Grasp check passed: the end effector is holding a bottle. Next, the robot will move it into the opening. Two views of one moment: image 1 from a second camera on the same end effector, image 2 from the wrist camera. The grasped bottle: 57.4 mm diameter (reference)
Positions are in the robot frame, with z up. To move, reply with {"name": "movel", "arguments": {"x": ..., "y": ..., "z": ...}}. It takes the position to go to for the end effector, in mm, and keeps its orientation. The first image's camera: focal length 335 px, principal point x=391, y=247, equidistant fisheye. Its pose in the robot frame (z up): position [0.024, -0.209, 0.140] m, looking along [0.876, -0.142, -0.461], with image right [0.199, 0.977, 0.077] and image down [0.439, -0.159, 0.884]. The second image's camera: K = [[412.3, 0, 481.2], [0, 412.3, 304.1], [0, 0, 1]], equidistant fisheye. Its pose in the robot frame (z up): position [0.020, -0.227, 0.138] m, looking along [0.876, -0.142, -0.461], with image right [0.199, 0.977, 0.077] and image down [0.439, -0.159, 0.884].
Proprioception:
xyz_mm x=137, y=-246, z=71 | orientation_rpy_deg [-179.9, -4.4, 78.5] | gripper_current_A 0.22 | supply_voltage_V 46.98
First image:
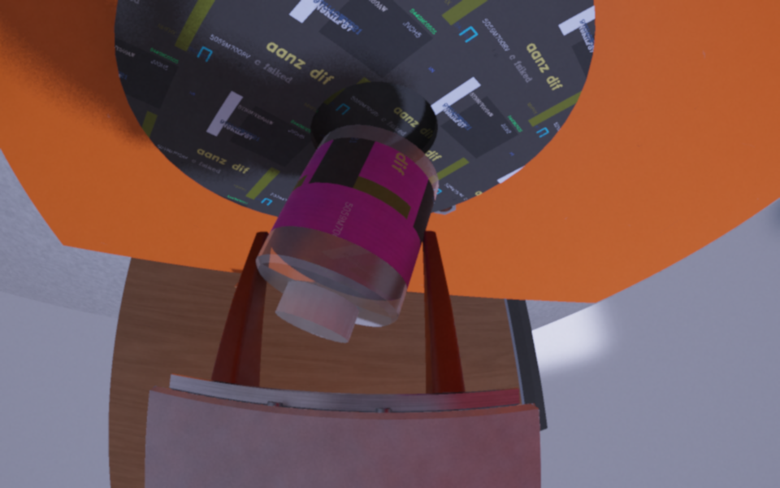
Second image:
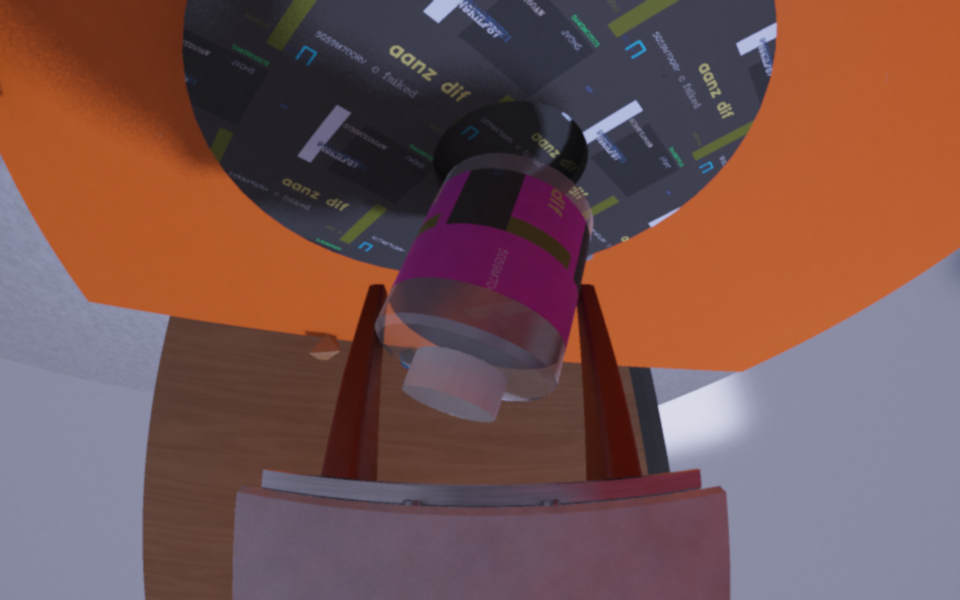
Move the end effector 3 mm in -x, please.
{"name": "movel", "arguments": {"x": 134, "y": -246, "z": 71}}
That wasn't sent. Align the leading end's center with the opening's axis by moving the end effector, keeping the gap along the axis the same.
{"name": "movel", "arguments": {"x": 130, "y": -245, "z": 71}}
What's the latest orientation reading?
[-179.9, -4.4, 78.5]
